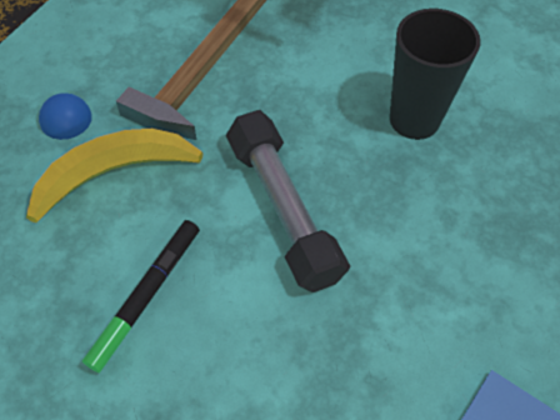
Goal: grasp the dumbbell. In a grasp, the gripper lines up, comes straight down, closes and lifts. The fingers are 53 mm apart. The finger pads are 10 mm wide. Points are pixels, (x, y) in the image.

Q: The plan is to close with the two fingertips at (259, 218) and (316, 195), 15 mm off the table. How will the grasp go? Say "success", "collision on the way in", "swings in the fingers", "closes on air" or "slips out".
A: success
